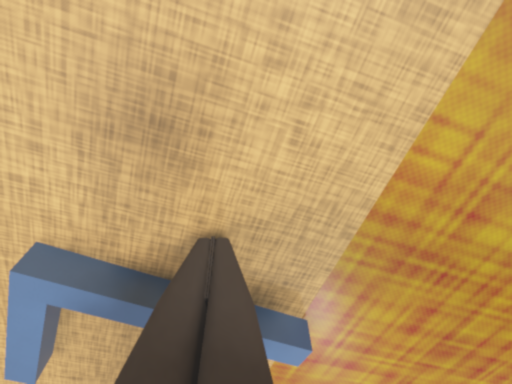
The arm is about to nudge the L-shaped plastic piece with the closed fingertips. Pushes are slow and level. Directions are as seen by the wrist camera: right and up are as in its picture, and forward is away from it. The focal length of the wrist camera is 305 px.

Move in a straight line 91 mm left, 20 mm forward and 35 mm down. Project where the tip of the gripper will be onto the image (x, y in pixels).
(29, 313)

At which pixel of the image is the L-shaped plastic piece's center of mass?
(126, 316)

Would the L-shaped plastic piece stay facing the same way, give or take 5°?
No.

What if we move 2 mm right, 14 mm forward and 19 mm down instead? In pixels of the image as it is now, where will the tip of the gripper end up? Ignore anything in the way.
(224, 283)
